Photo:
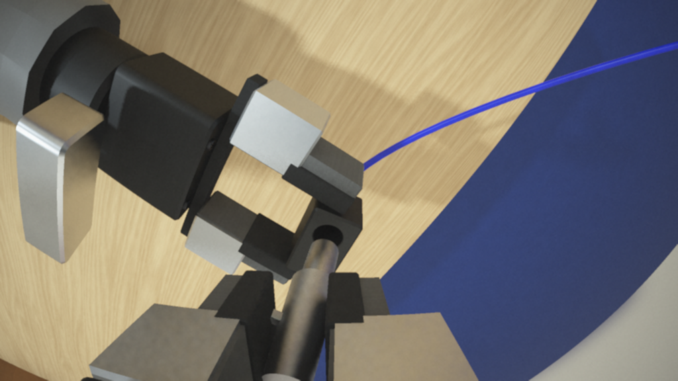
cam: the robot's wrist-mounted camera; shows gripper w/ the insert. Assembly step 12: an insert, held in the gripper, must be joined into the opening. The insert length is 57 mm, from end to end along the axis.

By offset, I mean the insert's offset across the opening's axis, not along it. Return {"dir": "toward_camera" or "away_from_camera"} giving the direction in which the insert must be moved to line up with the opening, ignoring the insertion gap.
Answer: {"dir": "away_from_camera"}
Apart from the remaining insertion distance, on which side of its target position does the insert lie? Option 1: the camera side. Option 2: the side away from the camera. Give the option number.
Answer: 1
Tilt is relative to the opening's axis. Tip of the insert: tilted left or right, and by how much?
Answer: Right by 5.3°
